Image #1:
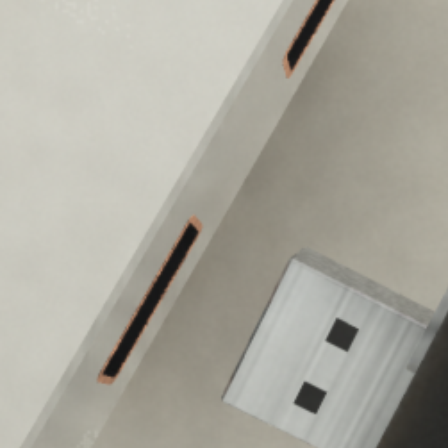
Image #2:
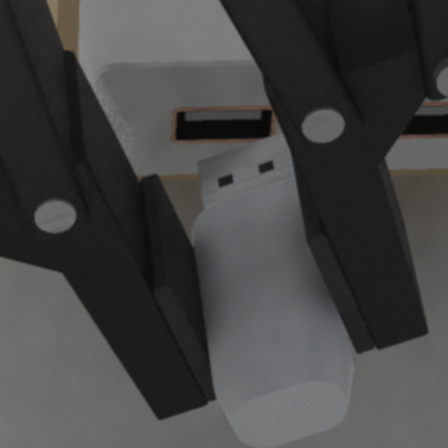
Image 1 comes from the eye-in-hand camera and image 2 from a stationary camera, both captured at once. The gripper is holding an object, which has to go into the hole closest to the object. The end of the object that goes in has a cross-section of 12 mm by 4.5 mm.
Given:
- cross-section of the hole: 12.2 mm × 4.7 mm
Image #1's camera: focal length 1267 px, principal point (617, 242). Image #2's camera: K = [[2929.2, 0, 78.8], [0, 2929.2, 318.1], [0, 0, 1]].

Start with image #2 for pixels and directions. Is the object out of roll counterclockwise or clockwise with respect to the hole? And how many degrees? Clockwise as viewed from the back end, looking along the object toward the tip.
22° counterclockwise
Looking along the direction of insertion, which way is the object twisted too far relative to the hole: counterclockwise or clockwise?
counterclockwise
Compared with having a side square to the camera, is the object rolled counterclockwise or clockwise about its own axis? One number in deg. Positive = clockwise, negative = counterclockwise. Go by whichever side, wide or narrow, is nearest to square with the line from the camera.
-12
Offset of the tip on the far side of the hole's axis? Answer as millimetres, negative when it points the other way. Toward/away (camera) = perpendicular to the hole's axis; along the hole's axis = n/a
-0.4
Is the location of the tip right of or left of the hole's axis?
Right
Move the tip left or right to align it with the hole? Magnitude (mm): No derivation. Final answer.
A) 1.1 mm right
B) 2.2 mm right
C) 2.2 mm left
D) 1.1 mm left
C
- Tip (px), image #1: (262, 322)
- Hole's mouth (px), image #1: (151, 300)
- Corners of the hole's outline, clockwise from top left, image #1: (189, 221), (198, 231), (114, 377), (100, 374)
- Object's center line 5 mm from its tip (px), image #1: (324, 353)
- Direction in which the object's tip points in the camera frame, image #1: [-0.88, -0.46, -0.09]
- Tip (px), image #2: (246, 157)
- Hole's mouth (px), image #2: (223, 124)
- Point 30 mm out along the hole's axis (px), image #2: (248, 280)
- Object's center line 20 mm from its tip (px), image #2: (264, 262)
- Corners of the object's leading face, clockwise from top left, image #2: (195, 160), (286, 129), (298, 155), (207, 185)
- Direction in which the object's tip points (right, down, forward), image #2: [-0.06, -0.67, 0.74]
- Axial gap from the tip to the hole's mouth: 7.7 mm
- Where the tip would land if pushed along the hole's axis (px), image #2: (240, 119)
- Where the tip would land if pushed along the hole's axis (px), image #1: (164, 273)
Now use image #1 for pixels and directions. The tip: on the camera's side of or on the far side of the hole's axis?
Camera's side
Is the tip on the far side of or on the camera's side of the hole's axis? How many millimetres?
0.7 mm to the camera's side
